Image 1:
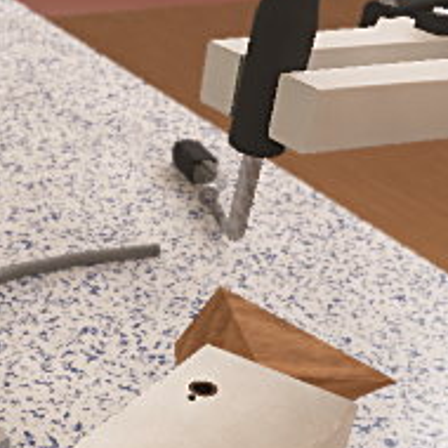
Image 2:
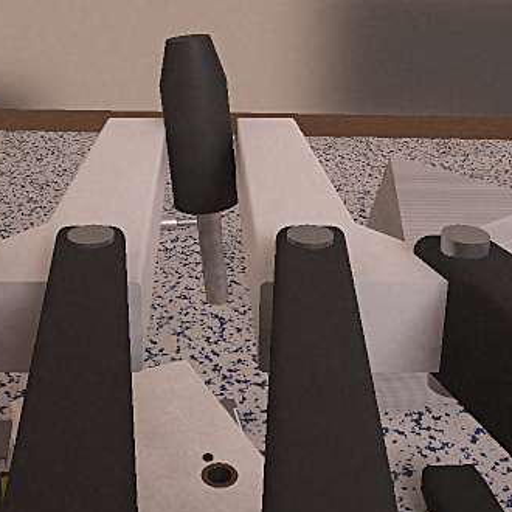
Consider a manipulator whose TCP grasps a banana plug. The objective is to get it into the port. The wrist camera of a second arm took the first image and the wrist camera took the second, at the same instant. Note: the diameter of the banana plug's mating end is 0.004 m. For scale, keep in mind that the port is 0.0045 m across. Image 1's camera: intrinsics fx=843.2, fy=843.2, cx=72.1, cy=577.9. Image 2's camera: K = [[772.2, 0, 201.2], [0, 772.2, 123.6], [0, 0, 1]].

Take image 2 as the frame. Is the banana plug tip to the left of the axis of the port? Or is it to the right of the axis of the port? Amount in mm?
left, 0.5 mm
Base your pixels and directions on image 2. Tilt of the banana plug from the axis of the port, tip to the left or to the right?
right
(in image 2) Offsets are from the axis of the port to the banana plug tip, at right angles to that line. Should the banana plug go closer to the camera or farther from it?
Farther
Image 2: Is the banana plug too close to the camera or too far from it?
Too close
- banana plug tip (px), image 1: [233, 236]
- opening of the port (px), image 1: [203, 388]
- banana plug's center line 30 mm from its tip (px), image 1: [273, 72]
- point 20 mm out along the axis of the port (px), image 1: [215, 307]
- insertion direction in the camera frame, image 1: [-0.02, 0.70, 0.72]
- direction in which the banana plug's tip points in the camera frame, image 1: [-0.08, 0.62, 0.78]
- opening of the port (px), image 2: [219, 475]
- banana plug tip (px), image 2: [217, 301]
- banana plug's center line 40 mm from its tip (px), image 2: [191, 71]
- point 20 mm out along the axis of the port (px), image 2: [220, 377]
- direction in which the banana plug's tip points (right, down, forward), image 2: [0.11, 0.96, 0.24]
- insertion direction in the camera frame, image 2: [0.00, 0.97, 0.24]
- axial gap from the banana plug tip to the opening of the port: 35.2 mm
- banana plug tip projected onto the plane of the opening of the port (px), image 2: [216, 480]
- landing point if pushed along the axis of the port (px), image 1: [209, 388]
